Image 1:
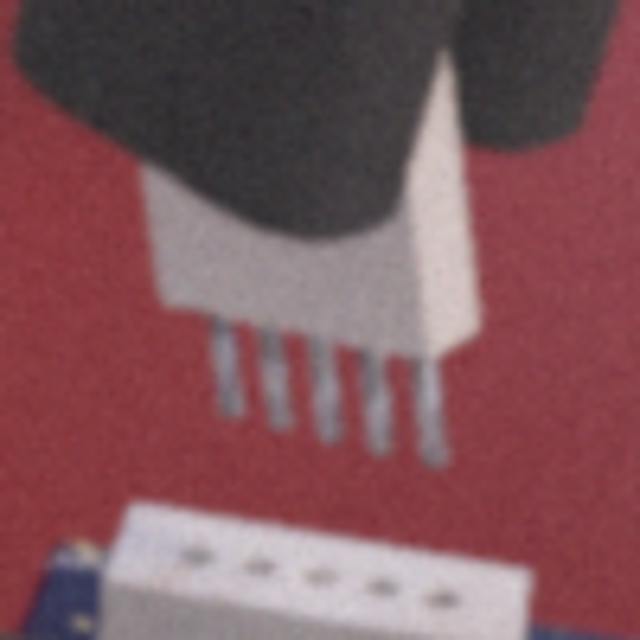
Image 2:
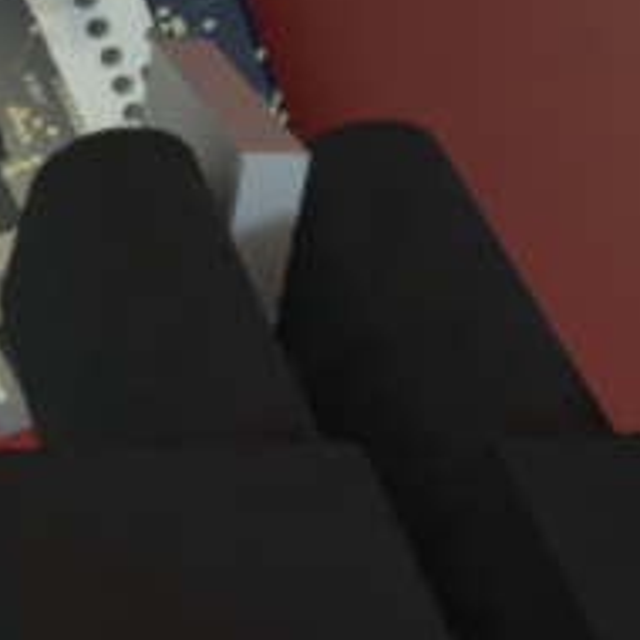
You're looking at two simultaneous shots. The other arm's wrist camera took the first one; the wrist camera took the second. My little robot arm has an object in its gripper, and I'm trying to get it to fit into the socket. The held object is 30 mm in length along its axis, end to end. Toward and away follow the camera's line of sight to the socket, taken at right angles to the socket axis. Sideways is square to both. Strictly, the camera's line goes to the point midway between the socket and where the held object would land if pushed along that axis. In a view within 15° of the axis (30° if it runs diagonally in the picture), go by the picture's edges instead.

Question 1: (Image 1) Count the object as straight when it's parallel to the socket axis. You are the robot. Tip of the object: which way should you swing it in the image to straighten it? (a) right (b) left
b
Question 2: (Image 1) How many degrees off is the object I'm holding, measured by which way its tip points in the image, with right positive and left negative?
11.7°
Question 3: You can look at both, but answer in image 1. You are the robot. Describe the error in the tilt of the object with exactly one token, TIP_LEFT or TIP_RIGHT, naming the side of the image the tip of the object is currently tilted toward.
TIP_RIGHT
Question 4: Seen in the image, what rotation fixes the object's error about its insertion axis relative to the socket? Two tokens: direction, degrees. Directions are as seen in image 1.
anticlockwise 28.3
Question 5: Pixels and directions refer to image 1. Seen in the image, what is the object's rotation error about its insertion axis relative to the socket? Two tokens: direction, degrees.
clockwise 28.3
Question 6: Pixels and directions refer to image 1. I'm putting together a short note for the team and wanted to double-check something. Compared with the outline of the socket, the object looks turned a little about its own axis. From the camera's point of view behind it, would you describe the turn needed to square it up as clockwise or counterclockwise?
Counterclockwise
